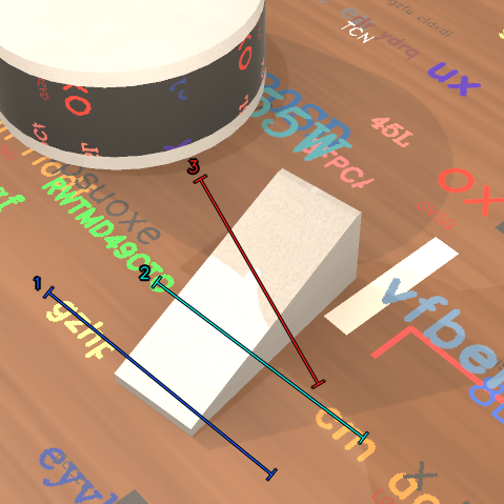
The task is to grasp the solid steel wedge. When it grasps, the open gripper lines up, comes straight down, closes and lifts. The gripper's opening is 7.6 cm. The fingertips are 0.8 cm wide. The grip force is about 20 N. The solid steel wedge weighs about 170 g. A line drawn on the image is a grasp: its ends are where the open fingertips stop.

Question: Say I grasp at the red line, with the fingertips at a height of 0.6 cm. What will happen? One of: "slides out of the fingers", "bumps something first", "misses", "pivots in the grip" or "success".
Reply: success
